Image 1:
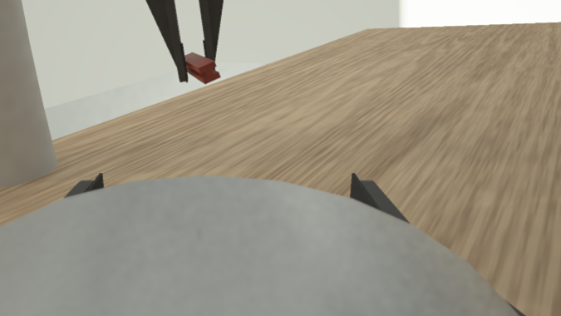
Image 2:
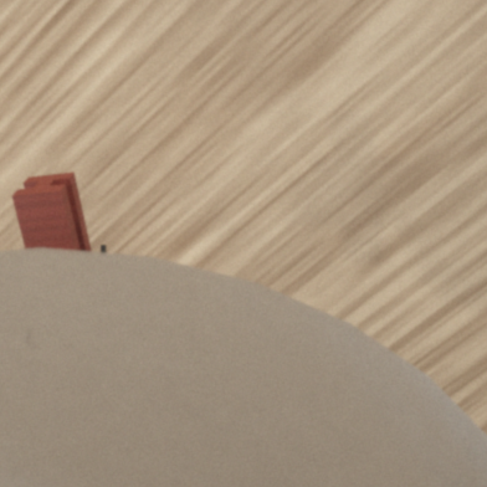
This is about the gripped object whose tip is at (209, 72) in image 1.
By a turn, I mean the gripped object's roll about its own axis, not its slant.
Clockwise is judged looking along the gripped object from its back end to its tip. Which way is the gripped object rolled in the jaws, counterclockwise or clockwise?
clockwise

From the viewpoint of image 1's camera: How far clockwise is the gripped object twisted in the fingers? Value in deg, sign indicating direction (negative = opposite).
-14

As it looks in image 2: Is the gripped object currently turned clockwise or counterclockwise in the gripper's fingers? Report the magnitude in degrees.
clockwise, 14°

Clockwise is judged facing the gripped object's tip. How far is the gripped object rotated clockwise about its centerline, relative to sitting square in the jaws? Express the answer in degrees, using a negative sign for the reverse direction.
-14
